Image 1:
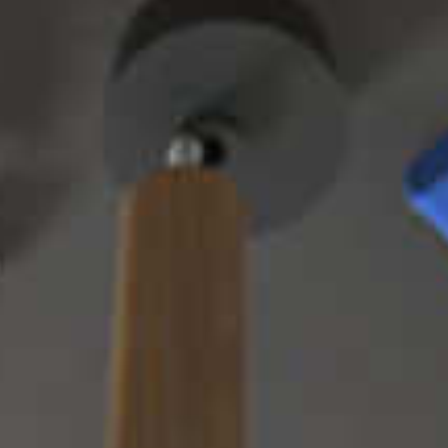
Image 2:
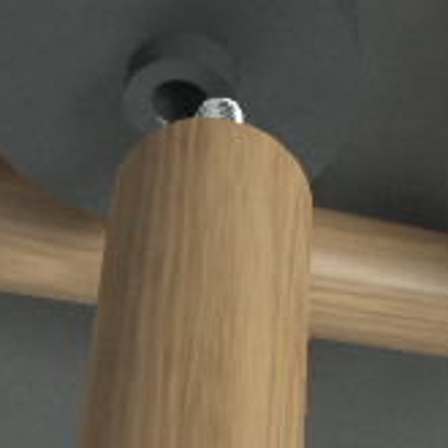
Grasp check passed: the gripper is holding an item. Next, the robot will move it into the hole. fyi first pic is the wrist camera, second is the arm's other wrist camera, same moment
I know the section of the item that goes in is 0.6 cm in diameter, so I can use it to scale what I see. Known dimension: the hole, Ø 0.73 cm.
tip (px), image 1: [185, 149]
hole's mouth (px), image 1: [210, 153]
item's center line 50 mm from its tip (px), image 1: [179, 344]
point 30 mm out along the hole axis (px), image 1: [211, 239]
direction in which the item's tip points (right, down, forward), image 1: [0.03, -0.51, 0.86]
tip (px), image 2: [219, 116]
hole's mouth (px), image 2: [179, 104]
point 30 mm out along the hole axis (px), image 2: [158, 290]
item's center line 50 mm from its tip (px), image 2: [193, 406]
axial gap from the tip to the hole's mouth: 0.6 mm
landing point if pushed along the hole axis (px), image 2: [220, 113]
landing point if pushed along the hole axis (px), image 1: [185, 148]
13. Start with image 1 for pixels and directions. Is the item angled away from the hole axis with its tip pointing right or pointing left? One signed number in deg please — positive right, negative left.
0.0
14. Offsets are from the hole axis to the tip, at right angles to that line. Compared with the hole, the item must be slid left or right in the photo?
Right
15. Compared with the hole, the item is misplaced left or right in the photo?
Left
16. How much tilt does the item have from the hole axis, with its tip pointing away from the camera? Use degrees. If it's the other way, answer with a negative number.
-9.1
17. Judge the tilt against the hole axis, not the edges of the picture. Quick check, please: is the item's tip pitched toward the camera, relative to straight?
Yes
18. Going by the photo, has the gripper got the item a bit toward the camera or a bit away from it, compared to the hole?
A bit toward the camera, 1.1 mm.
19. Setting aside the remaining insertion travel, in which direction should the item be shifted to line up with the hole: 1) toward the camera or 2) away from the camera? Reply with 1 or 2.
2
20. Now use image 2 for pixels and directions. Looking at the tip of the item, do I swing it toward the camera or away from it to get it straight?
Toward
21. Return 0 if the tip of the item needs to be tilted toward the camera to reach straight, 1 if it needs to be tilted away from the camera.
0
